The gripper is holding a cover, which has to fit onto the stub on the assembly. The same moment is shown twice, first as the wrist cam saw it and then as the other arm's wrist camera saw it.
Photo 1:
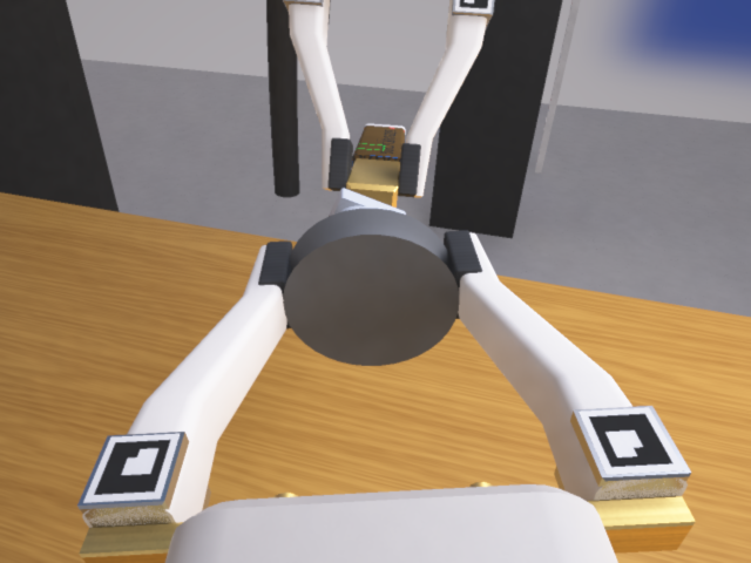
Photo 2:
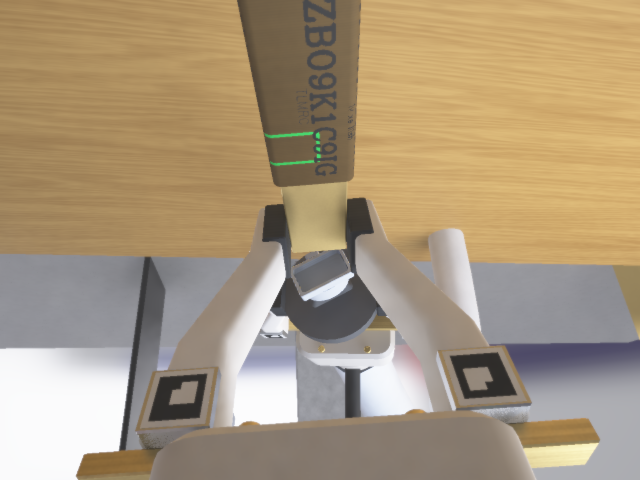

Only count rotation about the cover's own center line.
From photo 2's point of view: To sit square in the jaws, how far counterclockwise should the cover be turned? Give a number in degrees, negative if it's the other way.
-27
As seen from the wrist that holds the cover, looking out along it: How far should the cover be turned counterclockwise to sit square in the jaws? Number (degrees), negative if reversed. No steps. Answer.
27
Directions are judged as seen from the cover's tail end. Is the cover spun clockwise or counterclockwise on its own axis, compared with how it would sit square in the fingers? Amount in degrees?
Clockwise, 27°
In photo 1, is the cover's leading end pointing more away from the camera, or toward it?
Away
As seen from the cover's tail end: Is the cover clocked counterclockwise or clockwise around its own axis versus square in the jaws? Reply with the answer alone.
Clockwise
